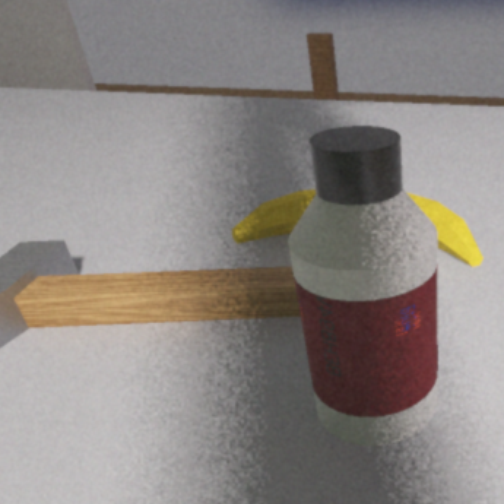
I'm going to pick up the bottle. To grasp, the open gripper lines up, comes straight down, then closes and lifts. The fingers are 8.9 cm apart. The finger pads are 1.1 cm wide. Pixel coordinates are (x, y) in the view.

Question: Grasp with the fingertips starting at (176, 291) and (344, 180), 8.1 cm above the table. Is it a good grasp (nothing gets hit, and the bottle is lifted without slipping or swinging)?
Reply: No.
